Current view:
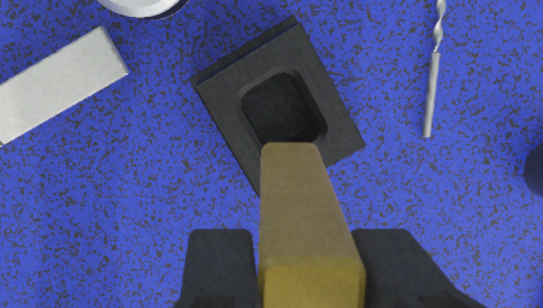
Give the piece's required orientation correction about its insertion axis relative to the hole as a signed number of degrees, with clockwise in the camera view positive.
-30.6°
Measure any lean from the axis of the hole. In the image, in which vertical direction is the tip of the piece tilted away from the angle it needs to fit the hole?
Up
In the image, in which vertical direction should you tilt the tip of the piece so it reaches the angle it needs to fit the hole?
Down
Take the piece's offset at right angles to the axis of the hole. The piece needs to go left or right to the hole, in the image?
Right
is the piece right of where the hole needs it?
no
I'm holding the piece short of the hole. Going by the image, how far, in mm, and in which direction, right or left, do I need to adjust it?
1.5 mm, right
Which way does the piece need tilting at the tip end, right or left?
Left
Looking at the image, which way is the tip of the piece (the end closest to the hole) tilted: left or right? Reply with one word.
right
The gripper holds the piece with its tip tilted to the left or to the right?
The tip is tilted to the right.
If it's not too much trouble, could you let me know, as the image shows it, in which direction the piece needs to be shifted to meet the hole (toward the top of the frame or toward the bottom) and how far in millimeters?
Toward the top of the frame, 8.8 mm
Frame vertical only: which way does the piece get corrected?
Toward the top
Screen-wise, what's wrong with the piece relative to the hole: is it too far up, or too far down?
It's too far down on the screen.
